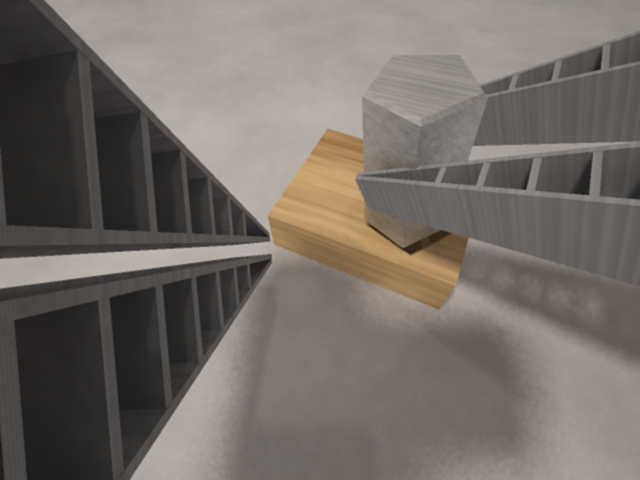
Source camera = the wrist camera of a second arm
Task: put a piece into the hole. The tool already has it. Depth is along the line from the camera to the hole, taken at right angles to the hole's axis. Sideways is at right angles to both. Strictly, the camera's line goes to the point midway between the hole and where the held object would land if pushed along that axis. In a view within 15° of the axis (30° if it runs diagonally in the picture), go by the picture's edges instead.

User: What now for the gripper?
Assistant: Swing the piece's back end 5° right and 3° farther from the camera, pivoting on its tip. Twist it 5° counterclockwise, as seen from its back end. Move the piece 2.0 mm right and 2.7 mm farther from the camera. Then guide it straight in.

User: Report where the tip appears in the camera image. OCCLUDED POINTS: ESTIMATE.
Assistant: [405, 214]

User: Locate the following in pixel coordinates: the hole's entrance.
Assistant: [409, 217]

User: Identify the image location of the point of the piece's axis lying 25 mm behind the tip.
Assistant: [411, 170]

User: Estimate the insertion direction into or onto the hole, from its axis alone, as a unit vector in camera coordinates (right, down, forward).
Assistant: [0.01, 0.57, 0.82]

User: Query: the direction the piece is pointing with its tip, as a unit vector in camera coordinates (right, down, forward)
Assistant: [0.12, 0.55, 0.83]

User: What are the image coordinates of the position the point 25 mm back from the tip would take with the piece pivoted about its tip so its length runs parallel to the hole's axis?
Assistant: [419, 169]

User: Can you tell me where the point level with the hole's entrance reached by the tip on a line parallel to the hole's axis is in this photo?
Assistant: [403, 221]
